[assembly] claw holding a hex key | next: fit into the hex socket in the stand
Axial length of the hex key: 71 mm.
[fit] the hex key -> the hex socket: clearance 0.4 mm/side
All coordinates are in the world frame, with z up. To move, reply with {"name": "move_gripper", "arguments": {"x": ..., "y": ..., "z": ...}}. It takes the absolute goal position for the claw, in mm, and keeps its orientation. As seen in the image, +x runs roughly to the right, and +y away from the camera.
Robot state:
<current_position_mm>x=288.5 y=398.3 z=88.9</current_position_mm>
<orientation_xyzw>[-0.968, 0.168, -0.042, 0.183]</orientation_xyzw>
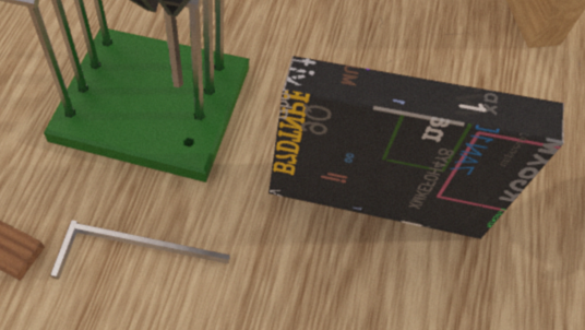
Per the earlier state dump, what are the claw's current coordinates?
x=288.5 y=398.3 z=88.9

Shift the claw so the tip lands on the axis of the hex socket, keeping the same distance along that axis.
{"name": "move_gripper", "arguments": {"x": 290.8, "y": 398.8, "z": 88.9}}
